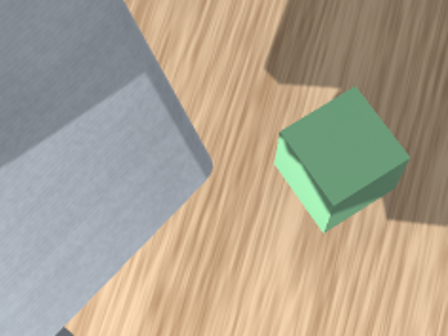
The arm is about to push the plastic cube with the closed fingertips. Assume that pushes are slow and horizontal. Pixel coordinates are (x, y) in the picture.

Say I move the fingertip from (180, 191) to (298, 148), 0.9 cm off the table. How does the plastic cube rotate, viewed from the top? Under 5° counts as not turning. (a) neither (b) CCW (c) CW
c
